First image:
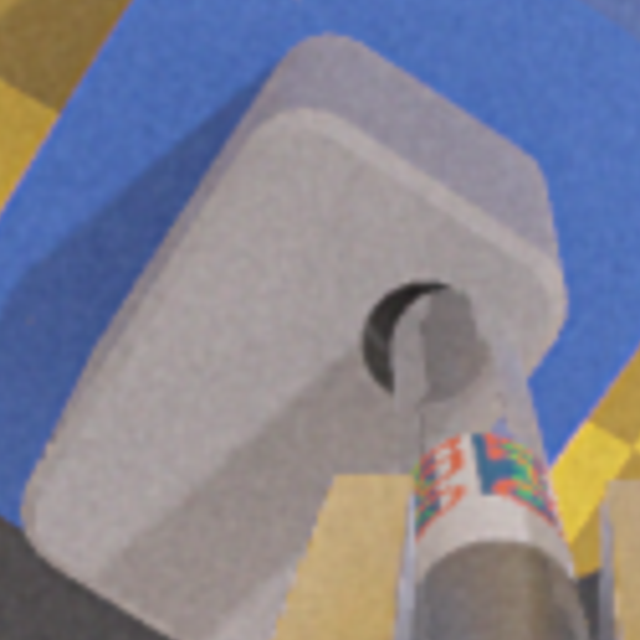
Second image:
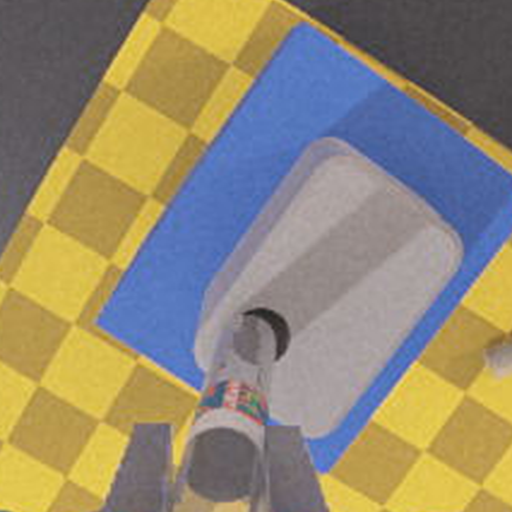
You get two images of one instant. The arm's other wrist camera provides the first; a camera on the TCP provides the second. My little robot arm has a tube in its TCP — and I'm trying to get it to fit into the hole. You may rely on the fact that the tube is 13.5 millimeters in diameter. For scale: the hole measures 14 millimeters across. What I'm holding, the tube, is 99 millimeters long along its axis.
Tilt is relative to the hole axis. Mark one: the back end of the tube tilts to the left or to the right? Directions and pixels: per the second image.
left
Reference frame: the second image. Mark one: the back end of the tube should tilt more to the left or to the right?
right
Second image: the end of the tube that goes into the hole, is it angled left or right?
right
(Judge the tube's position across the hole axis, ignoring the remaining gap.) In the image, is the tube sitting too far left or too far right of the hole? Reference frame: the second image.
Left
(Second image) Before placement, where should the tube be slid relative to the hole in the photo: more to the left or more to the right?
It should be slid more to the right.
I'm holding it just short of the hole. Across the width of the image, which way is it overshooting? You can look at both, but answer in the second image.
To the left.
